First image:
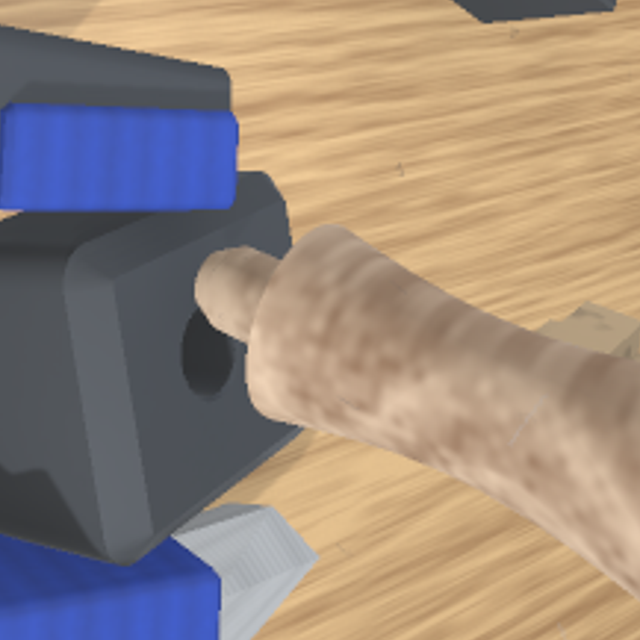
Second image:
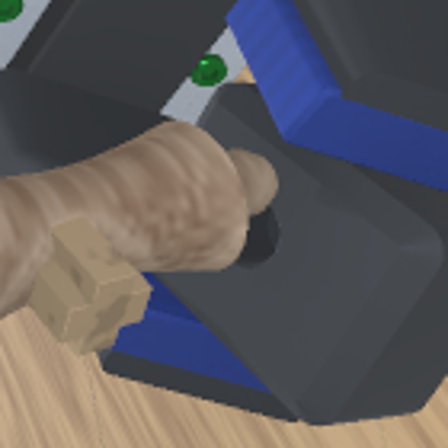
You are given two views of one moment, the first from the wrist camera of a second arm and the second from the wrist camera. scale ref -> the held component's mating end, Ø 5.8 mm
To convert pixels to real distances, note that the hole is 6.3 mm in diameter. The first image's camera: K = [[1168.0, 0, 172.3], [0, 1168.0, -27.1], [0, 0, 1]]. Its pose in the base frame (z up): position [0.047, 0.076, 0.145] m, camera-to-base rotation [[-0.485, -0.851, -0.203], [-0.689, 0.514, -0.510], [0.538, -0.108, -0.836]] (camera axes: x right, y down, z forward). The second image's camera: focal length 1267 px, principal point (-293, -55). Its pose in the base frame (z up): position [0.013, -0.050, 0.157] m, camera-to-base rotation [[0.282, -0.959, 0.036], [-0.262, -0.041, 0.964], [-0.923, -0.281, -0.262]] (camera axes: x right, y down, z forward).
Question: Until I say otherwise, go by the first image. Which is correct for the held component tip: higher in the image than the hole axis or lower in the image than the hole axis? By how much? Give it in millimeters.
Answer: 5 mm higher

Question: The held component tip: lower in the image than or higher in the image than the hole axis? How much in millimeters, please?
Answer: 5 mm higher

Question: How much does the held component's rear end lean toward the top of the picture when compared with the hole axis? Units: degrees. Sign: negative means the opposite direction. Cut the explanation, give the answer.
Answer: -17.2

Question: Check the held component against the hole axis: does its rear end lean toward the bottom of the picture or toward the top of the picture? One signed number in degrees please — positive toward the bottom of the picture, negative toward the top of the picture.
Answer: +17.2

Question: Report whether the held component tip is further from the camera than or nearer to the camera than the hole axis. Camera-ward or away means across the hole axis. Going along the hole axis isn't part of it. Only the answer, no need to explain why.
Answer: Nearer

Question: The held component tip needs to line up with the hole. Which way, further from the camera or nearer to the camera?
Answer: Further

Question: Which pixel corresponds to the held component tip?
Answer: (213, 278)

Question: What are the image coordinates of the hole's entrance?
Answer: (211, 350)

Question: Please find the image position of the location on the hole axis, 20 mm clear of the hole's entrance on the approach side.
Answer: (479, 376)

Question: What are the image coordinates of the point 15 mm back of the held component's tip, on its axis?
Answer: (405, 364)

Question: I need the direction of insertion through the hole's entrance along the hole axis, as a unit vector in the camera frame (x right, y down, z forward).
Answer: [-0.77, 0.12, 0.62]

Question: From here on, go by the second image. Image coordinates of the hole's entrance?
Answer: (246, 229)

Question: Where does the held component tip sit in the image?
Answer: (260, 177)

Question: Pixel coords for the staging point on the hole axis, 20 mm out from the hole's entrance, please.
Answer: (93, 228)

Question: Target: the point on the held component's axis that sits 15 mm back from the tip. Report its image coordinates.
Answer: (122, 212)

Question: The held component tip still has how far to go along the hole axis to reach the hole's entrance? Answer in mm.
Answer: 2 mm

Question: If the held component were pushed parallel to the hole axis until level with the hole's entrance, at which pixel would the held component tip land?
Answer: (271, 178)

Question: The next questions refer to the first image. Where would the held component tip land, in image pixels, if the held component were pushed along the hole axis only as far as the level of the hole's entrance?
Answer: (195, 277)
